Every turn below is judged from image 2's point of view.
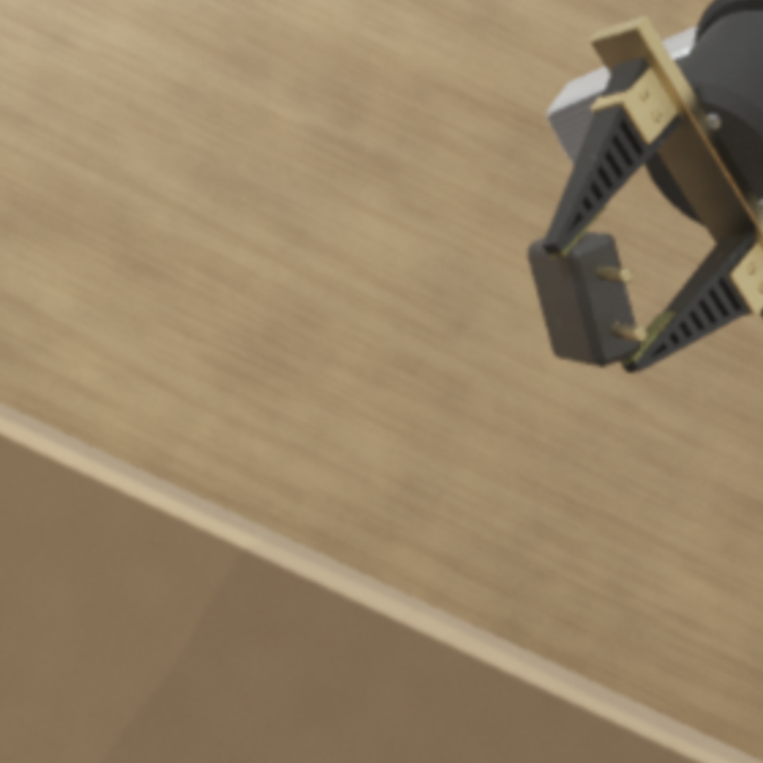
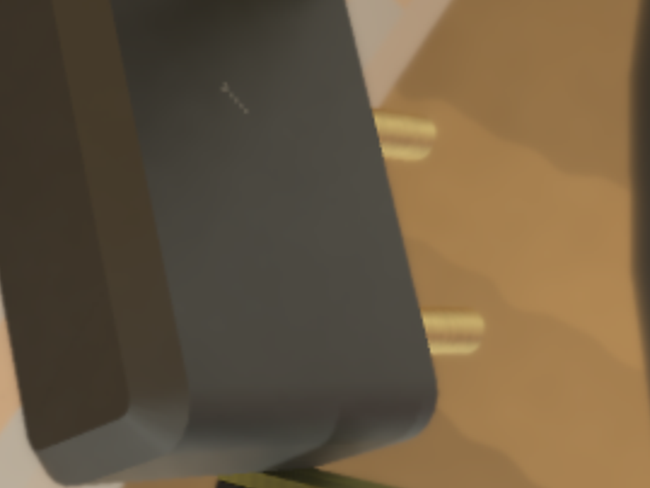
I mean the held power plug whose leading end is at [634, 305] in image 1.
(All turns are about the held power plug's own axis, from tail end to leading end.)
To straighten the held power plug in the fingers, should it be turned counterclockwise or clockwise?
Clockwise
